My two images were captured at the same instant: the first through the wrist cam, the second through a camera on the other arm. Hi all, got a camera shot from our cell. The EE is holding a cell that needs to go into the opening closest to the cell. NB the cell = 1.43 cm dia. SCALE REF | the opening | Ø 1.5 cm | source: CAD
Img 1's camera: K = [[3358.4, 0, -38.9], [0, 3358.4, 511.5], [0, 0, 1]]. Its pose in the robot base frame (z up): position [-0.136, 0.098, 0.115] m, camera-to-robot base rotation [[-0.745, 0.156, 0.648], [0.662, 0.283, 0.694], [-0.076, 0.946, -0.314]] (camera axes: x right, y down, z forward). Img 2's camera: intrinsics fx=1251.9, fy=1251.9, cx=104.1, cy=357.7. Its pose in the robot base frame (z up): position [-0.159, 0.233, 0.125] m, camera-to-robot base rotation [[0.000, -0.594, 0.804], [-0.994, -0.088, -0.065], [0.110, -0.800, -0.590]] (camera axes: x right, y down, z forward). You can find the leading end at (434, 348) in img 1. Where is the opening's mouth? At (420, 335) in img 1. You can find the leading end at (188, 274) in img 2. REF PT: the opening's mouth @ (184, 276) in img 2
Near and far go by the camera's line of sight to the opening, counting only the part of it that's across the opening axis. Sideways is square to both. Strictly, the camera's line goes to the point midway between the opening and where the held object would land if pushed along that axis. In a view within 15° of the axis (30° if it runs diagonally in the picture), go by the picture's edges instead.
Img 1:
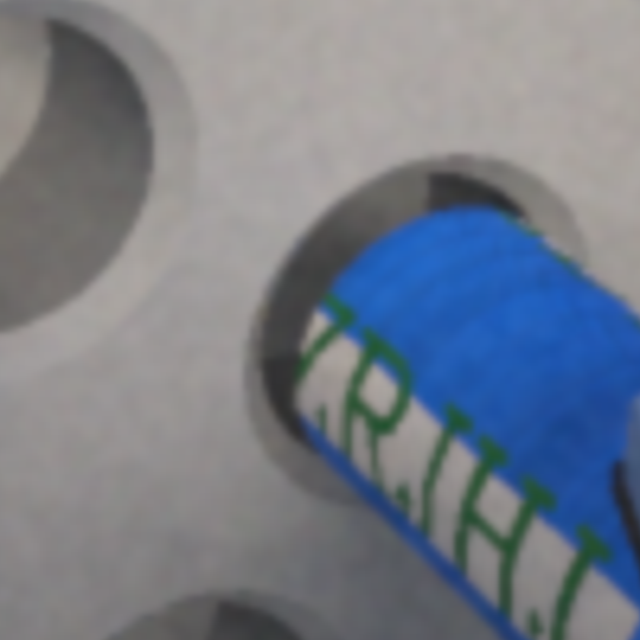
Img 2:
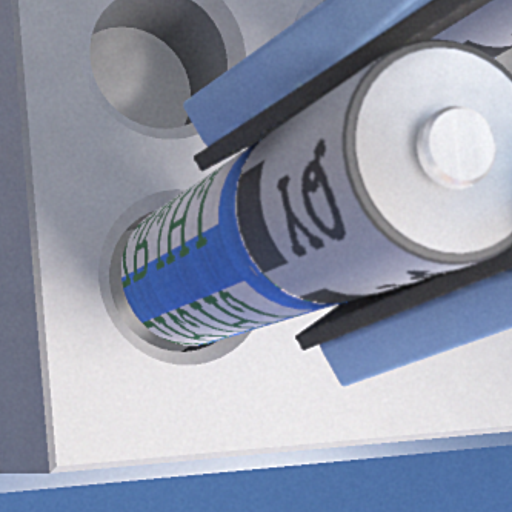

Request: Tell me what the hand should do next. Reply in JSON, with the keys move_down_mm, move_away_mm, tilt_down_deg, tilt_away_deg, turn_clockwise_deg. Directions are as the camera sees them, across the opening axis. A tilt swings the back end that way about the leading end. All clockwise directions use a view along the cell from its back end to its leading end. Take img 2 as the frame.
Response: {"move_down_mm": 0.0, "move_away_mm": 0.0, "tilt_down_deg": 0, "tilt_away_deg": 0, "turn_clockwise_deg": 0}
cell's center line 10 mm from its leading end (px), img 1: (543, 446)
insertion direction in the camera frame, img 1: [-0.36, -0.47, 0.81]
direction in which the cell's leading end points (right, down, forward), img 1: [-0.36, -0.47, 0.81]
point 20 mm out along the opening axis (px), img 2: (259, 241)
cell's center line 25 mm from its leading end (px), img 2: (288, 227)
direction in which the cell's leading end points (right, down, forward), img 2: [-0.26, 0.09, 0.96]
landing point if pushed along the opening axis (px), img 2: (184, 276)
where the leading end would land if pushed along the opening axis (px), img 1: (420, 335)
